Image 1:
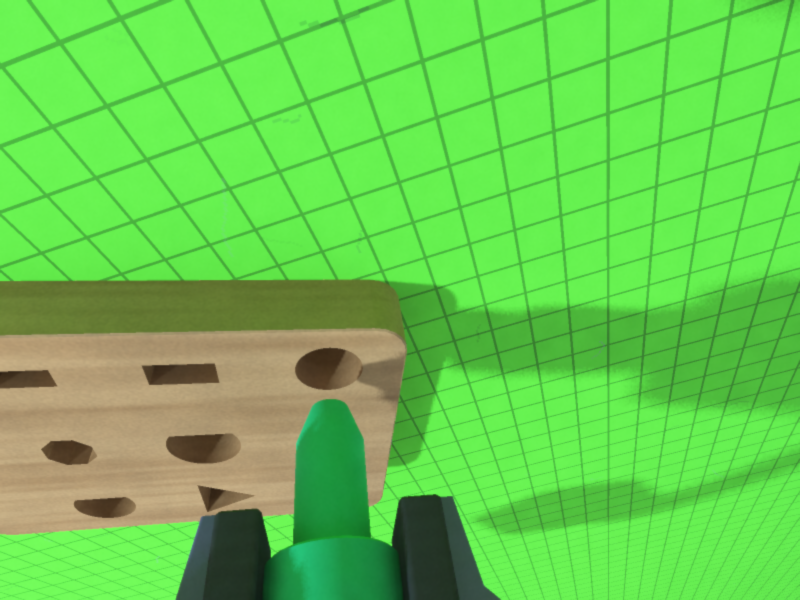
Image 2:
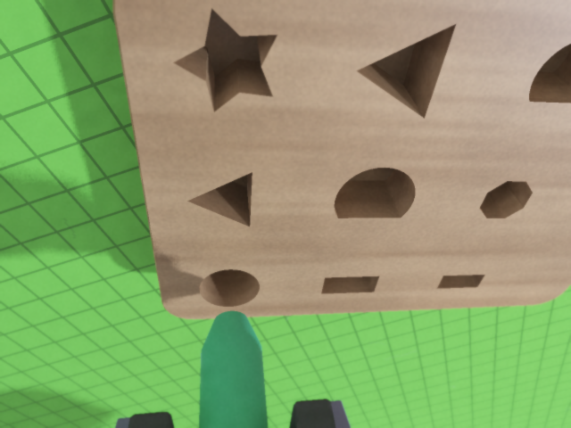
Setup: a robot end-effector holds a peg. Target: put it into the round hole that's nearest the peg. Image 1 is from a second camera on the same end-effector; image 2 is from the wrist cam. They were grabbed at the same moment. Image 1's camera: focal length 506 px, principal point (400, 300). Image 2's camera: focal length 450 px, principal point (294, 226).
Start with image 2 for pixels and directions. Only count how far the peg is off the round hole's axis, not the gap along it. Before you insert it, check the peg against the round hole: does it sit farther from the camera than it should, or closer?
Closer

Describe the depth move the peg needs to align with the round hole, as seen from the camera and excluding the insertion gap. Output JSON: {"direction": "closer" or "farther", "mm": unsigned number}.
{"direction": "farther", "mm": 0.7}
